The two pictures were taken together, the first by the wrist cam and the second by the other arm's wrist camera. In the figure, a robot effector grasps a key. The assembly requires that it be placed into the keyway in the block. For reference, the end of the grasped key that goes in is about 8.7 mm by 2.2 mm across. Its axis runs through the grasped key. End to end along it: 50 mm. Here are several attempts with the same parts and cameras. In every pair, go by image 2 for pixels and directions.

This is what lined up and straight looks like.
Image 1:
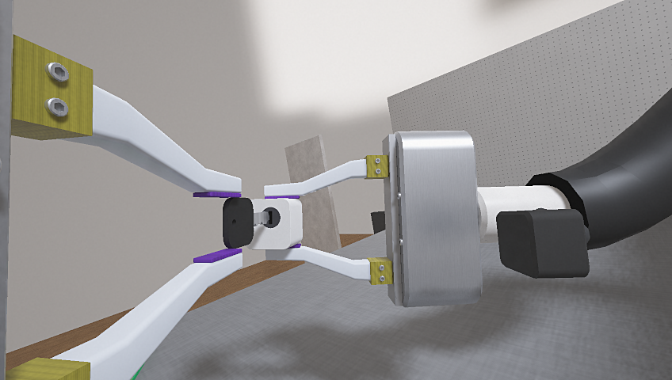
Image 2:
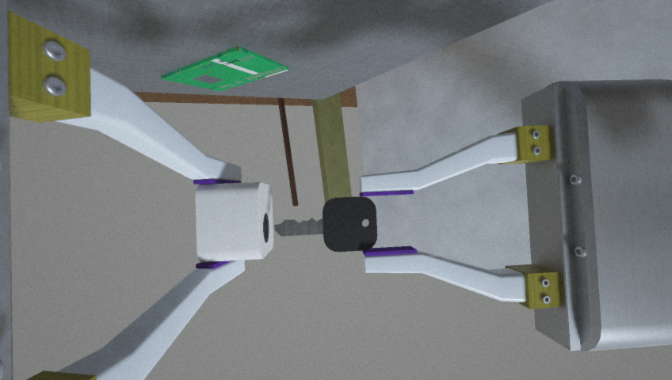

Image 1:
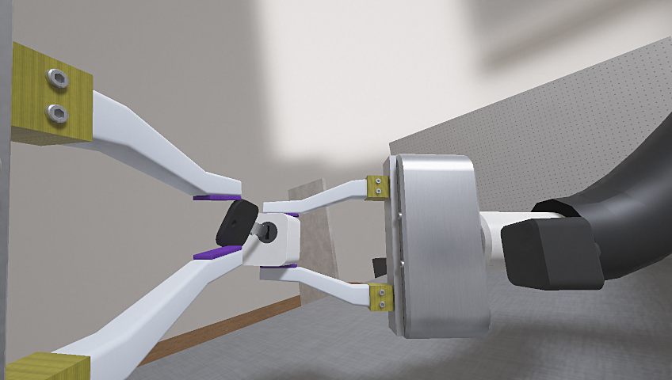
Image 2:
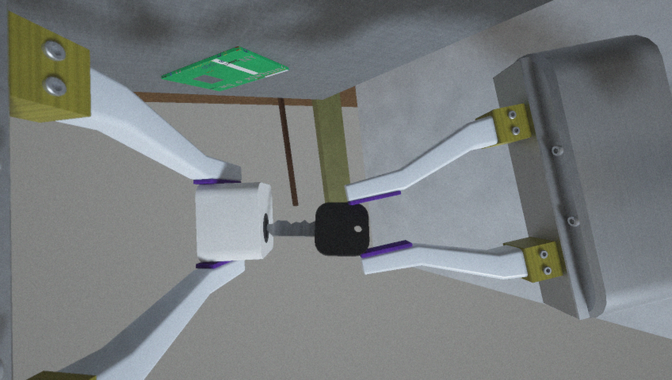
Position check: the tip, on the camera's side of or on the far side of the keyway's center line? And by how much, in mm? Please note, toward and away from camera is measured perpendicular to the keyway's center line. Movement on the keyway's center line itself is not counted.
1.4 mm to the far side
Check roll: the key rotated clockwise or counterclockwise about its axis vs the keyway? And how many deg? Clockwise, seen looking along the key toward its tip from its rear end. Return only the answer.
22° clockwise
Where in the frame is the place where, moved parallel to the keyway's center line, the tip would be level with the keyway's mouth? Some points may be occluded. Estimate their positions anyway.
(266, 227)
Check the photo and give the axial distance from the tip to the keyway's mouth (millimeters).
0.3

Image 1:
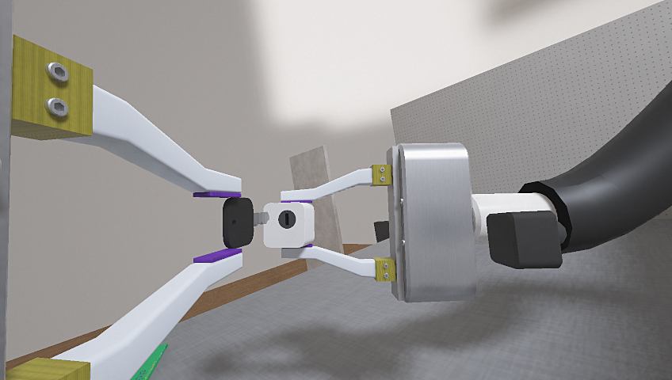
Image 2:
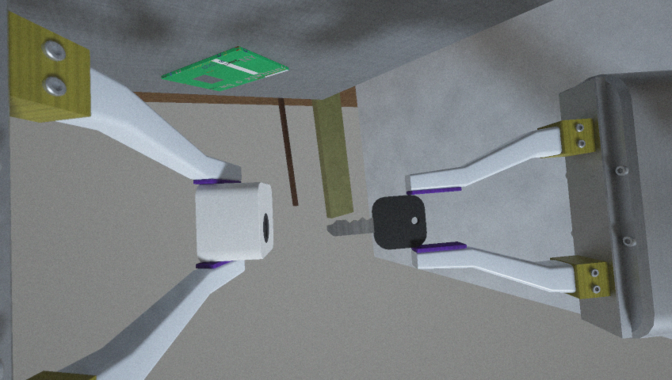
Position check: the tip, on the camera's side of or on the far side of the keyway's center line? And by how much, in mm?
2.4 mm to the far side
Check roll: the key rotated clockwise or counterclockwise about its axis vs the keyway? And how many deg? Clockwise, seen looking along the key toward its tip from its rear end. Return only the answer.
0°
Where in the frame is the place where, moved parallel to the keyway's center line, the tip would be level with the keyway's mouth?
(267, 231)
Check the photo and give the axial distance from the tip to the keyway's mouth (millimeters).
29.8
